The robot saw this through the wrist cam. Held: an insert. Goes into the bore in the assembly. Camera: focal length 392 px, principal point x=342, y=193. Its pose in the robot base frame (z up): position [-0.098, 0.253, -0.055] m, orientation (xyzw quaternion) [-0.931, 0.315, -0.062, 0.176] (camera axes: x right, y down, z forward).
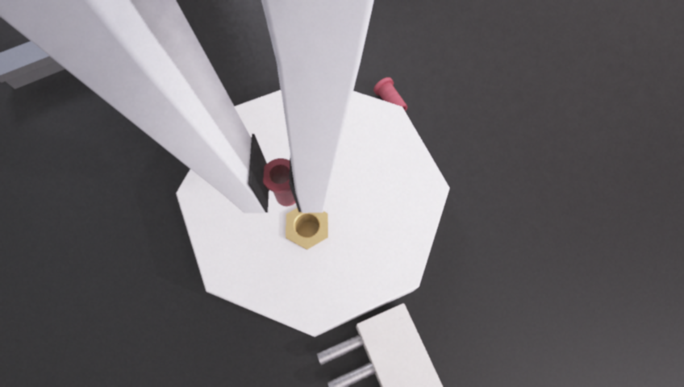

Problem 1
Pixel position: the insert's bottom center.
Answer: x=287, y=195
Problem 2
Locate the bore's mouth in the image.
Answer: x=306, y=225
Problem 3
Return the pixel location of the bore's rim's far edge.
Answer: x=303, y=213
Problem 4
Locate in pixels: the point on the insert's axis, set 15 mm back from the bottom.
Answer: x=281, y=179
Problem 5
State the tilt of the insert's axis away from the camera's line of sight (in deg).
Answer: 22.4°
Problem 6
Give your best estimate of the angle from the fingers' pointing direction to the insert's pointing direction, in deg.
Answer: 1.7°
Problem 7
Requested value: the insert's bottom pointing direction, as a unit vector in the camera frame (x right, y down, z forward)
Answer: [-0.01, 0.37, 0.93]
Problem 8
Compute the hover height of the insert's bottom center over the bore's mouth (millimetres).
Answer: 36.8 mm
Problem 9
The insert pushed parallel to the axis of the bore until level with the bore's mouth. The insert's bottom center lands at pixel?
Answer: x=297, y=224
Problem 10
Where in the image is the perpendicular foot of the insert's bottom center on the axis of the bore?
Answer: x=299, y=196
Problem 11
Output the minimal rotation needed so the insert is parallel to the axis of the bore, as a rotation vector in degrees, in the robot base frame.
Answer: [0, 0, 0]
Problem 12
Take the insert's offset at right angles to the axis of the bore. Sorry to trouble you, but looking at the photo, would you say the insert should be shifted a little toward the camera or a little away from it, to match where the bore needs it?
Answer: toward
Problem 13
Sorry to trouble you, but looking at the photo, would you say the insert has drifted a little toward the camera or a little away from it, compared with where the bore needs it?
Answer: away
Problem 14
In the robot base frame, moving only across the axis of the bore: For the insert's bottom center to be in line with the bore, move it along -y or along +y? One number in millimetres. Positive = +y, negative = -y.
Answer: -2.8
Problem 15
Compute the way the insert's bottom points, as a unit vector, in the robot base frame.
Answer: [0.00, 0.00, -1.00]
